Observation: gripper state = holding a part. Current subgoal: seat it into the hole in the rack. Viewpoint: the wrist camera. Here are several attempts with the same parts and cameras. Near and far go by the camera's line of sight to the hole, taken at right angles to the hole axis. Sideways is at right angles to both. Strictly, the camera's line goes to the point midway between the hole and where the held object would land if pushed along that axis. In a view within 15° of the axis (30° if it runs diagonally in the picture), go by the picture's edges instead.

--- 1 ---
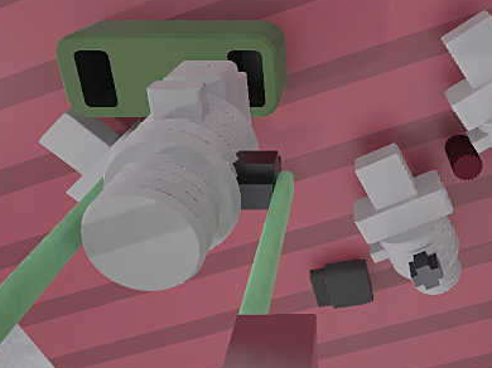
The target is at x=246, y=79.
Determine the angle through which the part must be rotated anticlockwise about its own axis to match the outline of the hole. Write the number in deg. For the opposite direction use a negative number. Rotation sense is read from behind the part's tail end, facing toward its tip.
0
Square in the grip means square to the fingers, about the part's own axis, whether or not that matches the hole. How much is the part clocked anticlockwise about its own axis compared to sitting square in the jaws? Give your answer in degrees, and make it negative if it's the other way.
0
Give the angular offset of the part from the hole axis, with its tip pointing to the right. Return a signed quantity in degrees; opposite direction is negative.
0
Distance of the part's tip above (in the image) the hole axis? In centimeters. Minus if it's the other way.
0.00

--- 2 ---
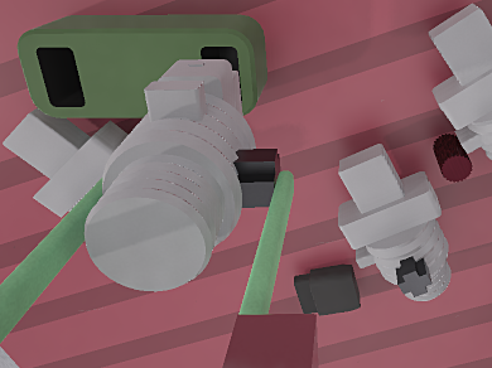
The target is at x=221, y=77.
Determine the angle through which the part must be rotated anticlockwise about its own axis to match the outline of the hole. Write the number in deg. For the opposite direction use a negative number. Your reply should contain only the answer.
0
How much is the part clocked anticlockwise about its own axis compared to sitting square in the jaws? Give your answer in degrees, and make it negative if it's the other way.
0
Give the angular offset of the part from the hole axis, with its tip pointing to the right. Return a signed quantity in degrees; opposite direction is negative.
-2
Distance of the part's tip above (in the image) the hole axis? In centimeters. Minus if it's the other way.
-0.45

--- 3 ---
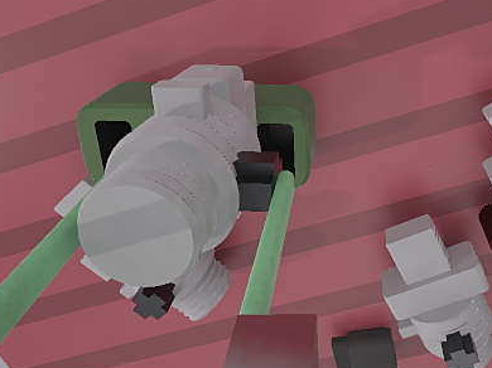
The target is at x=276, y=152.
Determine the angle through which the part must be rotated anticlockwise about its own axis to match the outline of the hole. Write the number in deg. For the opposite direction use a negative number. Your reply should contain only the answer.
-1
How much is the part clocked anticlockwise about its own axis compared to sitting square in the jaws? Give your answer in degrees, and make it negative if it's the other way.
0
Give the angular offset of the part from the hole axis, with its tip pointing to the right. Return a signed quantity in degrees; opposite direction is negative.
3
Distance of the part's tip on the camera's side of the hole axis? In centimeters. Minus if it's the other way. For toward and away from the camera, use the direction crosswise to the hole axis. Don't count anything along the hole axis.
1.35

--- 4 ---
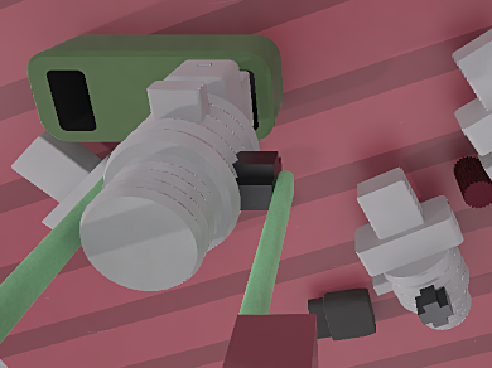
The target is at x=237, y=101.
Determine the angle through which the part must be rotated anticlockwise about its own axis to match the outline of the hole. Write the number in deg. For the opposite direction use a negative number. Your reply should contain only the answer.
0
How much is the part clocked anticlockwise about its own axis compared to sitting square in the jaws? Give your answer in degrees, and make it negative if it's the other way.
0
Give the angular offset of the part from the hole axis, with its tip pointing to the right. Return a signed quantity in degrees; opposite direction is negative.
1
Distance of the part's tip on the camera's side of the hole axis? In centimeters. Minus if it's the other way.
0.21

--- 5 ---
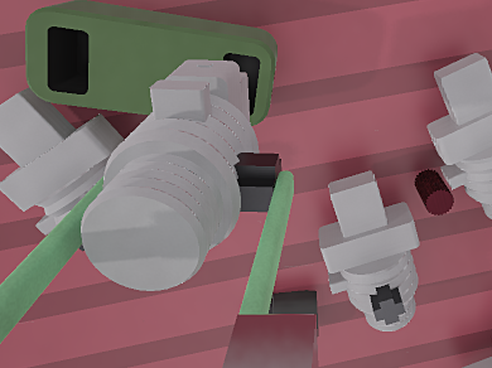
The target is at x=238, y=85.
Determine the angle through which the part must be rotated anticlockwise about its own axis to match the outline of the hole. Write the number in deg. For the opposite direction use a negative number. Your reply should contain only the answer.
-9
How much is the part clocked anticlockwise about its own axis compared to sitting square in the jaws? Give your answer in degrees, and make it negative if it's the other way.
-2
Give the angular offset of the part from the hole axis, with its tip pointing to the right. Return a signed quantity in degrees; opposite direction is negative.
5
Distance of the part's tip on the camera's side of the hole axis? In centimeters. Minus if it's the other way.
-0.20

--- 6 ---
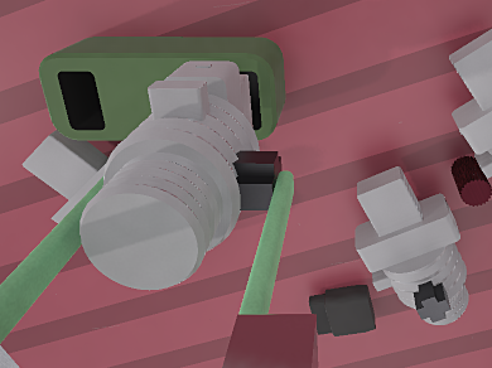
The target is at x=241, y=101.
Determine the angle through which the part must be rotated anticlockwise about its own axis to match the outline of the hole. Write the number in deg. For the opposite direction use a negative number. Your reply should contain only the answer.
0
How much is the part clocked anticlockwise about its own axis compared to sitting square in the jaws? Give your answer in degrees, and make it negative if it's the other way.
0
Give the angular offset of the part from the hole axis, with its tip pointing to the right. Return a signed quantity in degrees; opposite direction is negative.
0
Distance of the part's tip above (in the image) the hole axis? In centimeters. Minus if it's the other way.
0.36

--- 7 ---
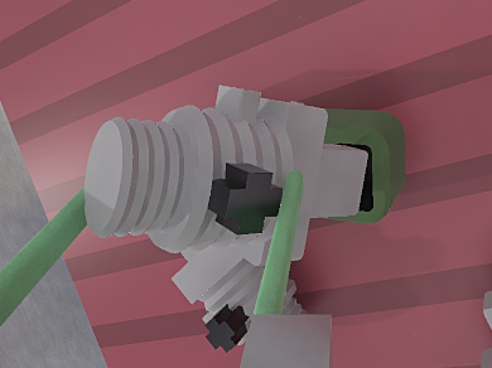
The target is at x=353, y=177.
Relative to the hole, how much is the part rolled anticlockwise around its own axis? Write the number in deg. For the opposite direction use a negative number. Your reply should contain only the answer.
-4
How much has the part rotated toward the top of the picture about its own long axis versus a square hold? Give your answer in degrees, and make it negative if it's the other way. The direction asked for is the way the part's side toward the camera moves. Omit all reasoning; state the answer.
-14
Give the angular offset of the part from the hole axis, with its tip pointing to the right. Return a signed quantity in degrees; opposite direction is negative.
26
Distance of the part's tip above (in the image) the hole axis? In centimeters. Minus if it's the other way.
0.18

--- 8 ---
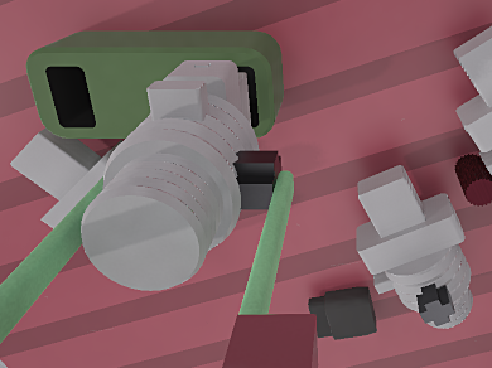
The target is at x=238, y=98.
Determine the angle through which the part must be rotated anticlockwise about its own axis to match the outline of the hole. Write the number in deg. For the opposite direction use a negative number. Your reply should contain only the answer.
0
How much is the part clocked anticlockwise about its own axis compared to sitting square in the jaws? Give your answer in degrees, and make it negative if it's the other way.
0
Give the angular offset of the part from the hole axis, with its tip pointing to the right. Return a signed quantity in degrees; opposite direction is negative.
0
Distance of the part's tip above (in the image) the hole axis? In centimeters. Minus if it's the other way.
-0.01
